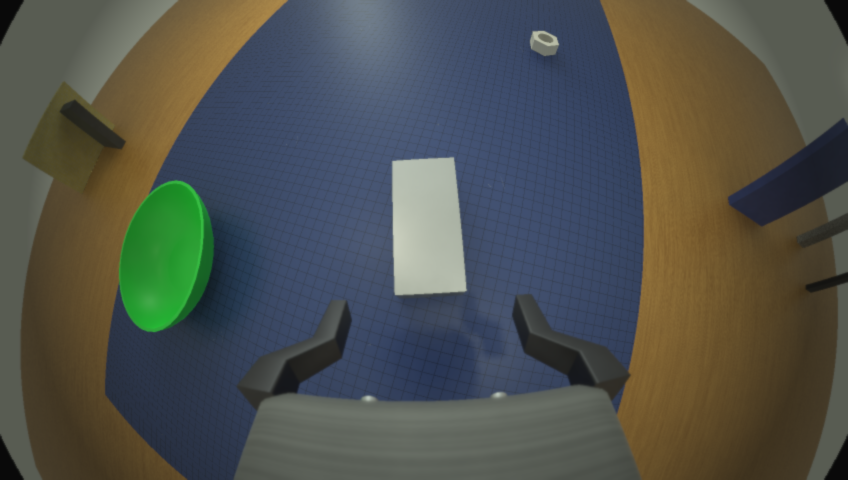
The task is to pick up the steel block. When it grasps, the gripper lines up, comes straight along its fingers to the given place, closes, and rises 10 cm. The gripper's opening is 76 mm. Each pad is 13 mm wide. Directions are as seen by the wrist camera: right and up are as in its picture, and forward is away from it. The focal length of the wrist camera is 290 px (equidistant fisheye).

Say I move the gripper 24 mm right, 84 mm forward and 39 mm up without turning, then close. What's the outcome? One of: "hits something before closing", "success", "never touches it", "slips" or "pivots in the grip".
hits something before closing

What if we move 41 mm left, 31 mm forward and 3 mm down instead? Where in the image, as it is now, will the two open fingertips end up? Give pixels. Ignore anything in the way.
(298, 300) and (425, 300)

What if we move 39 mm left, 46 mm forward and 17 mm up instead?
(309, 264) and (428, 262)

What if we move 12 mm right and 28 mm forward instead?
(383, 299) and (519, 294)

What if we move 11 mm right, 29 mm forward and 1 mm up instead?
(381, 298) and (516, 292)
